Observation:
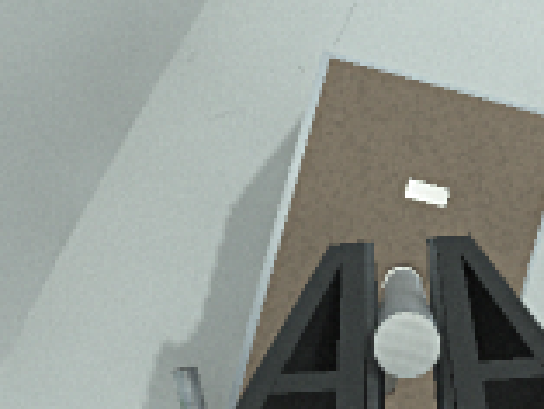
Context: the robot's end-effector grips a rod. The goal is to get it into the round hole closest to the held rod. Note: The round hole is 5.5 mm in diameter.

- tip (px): (403,287)
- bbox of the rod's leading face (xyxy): [384, 269, 421, 306]
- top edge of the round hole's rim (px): (402,267)
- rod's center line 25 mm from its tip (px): (404,305)
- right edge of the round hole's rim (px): (421,286)
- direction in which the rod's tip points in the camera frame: [0.05, -0.02, 1.00]
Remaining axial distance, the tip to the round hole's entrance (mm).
Unclear when looking along the axis: probably 0 to 10 mm. A side view would settle it.
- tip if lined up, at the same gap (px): (402,288)
